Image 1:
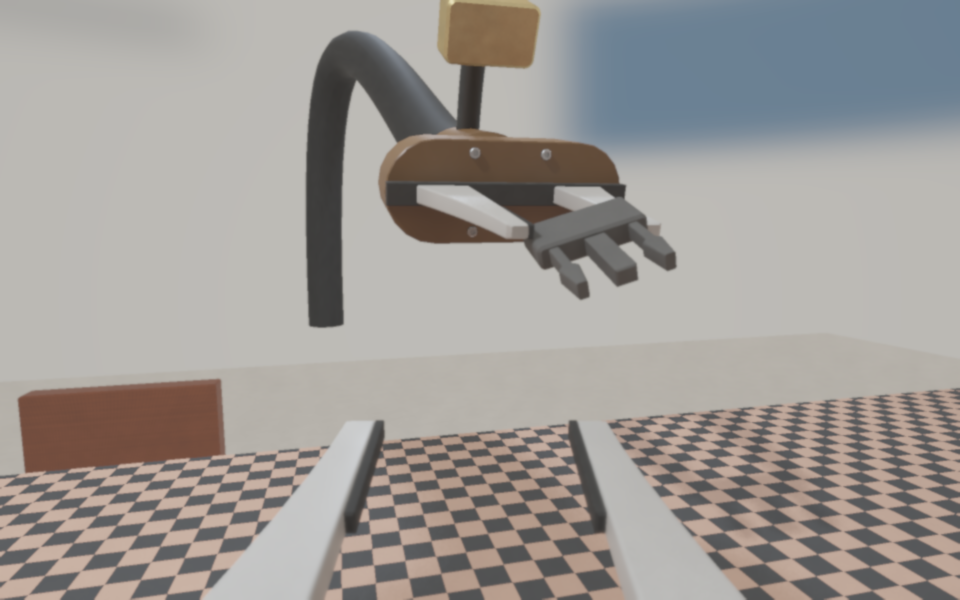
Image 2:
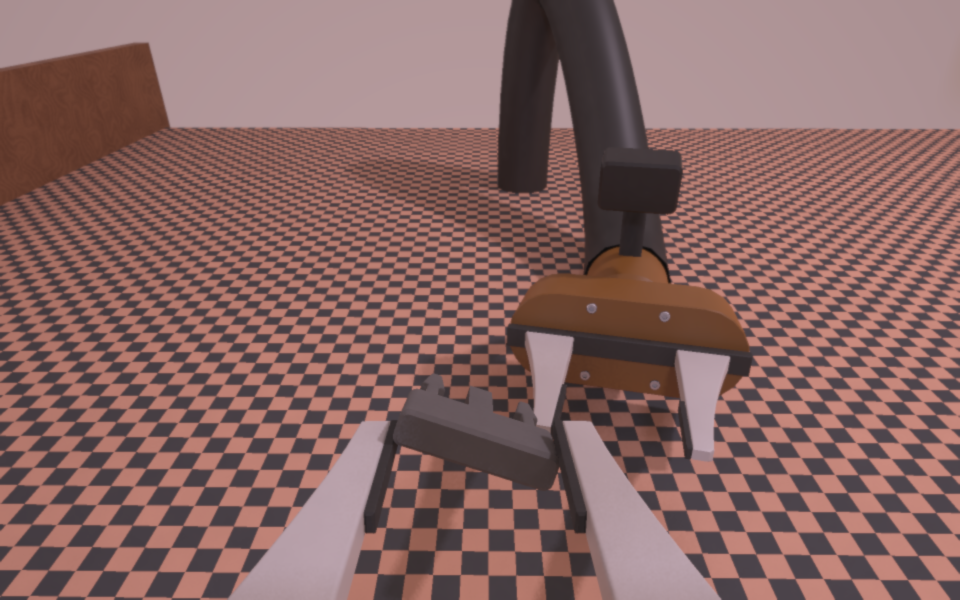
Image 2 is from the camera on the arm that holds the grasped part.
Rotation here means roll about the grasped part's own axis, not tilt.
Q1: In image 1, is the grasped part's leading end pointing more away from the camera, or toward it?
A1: Toward
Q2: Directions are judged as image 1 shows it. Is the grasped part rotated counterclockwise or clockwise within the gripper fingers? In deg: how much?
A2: 18 degrees counterclockwise
